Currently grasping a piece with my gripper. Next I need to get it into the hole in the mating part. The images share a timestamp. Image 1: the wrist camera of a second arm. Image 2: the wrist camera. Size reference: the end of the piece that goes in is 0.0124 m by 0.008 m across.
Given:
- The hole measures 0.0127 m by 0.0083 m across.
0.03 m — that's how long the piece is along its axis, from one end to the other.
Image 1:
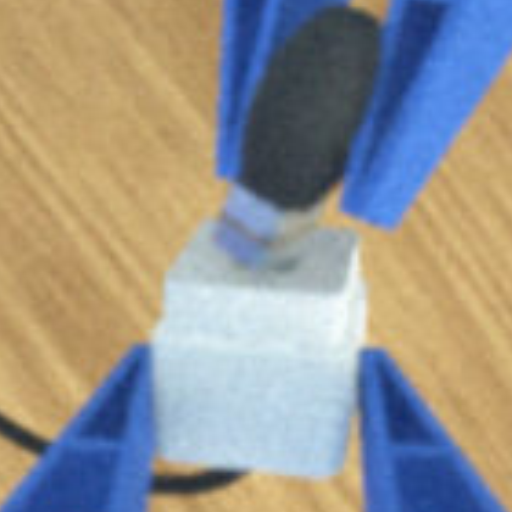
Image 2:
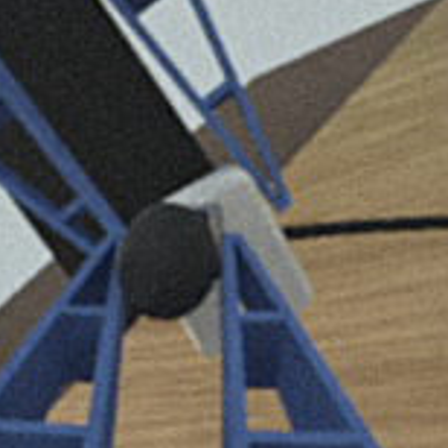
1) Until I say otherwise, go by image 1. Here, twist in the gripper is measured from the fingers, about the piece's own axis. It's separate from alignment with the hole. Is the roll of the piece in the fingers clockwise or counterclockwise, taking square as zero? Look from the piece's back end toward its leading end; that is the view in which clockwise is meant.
Counterclockwise
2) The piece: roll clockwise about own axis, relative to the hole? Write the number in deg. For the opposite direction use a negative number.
21
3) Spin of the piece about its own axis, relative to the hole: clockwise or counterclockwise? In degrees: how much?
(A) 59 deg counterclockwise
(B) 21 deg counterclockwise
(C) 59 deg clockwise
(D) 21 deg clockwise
D
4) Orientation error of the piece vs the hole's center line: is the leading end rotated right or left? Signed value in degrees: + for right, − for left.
-18
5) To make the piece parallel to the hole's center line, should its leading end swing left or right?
Right
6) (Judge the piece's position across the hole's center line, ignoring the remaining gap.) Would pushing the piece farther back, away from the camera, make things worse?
No
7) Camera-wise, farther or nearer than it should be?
Nearer
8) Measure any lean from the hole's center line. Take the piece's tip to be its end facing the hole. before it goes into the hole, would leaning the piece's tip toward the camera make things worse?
no
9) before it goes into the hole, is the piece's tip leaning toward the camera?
no
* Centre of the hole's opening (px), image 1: (268, 253)
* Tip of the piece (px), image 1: (259, 244)
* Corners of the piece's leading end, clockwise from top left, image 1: (207, 240), (258, 216), (308, 247), (259, 274)
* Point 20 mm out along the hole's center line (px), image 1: (275, 99)
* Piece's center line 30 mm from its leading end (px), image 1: (352, 19)
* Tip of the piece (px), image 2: (206, 238)
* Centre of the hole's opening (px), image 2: (226, 272)
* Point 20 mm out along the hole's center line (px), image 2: (232, 296)
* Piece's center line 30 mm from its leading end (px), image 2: (139, 279)
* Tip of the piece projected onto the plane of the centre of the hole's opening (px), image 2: (206, 234)
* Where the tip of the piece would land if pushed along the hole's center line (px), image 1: (258, 273)
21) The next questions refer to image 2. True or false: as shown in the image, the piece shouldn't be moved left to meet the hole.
True
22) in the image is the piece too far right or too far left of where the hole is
too far left
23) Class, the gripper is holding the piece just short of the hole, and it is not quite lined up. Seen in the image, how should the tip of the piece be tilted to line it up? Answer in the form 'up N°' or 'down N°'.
down 3°
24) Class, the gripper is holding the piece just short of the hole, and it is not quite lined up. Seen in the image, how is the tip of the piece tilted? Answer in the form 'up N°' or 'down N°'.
up 3°
